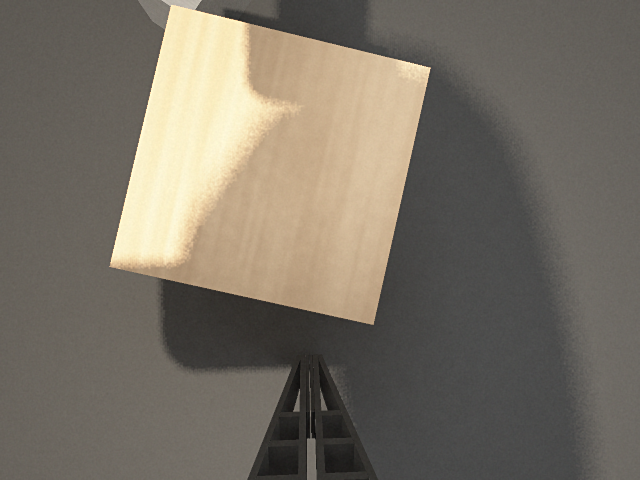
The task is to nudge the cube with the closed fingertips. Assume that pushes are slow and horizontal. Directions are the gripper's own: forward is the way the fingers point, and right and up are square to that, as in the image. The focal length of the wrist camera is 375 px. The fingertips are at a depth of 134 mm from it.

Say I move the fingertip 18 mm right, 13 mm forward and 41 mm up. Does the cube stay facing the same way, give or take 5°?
No

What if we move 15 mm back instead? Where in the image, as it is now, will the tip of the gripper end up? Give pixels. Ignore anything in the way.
(310, 395)

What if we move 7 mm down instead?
(309, 381)

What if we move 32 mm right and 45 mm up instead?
(405, 244)

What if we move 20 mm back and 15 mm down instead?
(311, 444)
